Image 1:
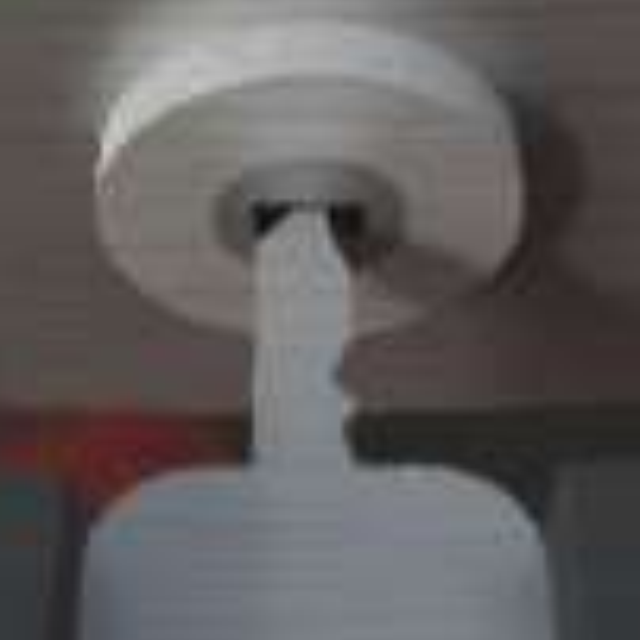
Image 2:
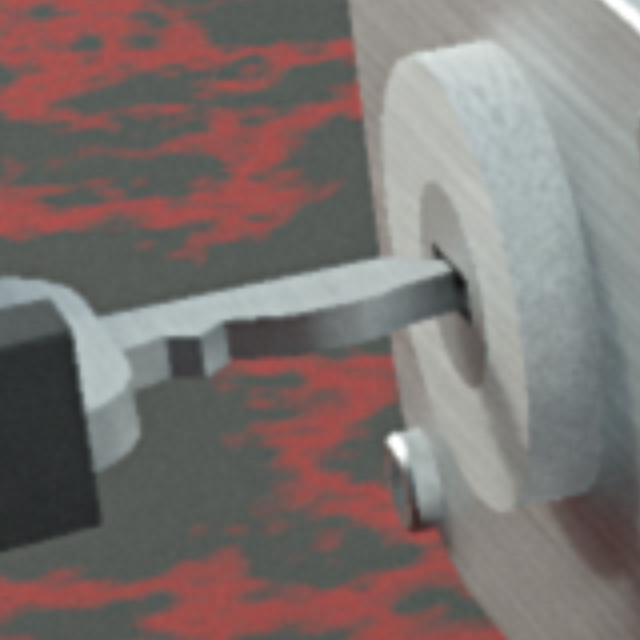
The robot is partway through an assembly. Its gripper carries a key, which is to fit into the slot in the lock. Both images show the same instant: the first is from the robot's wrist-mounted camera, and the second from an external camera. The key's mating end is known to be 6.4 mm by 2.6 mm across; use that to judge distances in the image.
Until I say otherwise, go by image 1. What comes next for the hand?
It's lined up and straight, so guide it straight in.
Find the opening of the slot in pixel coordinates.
(310, 219)
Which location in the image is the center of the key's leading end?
(308, 221)
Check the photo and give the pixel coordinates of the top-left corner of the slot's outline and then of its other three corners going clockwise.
(254, 203), (366, 203), (365, 233), (254, 234)
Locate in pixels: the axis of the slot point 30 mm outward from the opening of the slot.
(317, 634)
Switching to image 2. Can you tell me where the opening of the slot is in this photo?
(453, 284)
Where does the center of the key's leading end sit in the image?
(450, 285)
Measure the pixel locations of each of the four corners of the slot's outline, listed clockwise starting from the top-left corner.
(432, 241), (468, 279), (474, 329), (438, 290)
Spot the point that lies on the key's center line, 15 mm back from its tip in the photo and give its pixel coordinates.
(195, 340)
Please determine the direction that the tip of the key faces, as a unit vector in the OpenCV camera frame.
[0.89, -0.20, 0.41]
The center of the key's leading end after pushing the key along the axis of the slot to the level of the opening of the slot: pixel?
(452, 284)
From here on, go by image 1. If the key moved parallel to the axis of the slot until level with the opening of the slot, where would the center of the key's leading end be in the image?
(308, 219)
